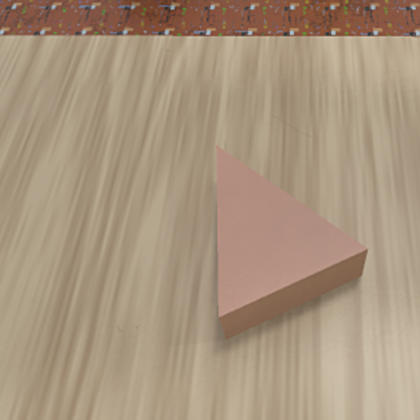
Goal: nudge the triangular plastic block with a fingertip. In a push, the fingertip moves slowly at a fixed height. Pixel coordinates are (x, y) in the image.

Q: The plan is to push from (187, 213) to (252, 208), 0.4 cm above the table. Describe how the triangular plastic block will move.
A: It slides, and turns clockwise by about 30° (seen from above).
